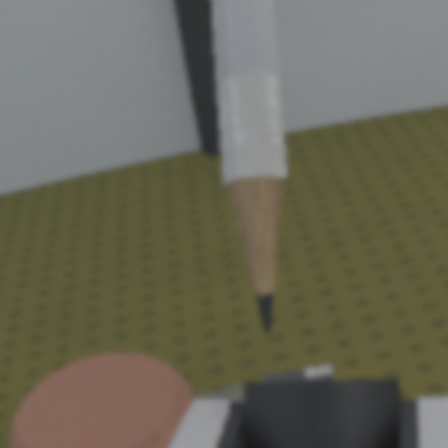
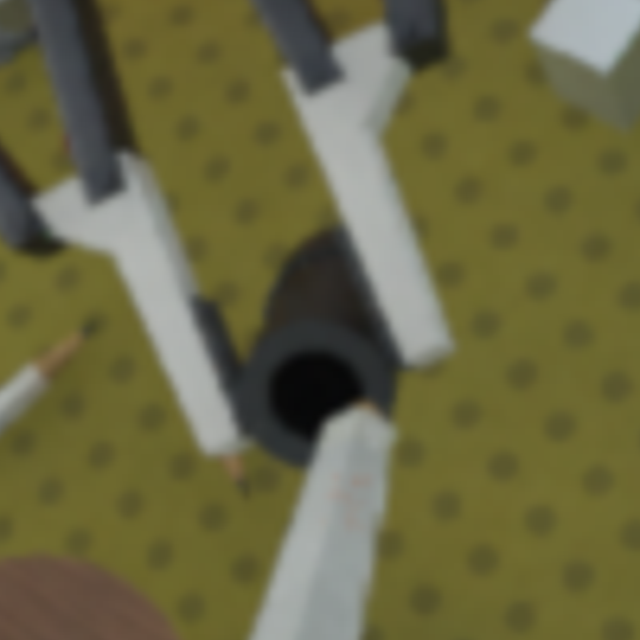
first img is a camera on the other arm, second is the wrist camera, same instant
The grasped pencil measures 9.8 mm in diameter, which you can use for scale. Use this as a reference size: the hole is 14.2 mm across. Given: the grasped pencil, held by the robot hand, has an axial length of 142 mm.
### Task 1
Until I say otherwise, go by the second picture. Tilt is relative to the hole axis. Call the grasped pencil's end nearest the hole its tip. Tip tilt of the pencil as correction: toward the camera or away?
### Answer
As correction, the tip should be tilted 6° toward the camera.

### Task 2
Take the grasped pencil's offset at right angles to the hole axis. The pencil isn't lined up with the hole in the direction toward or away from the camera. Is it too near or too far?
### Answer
Too near

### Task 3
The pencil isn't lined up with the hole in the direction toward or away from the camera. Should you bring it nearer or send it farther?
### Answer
Farther

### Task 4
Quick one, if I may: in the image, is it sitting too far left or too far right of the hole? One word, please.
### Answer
right
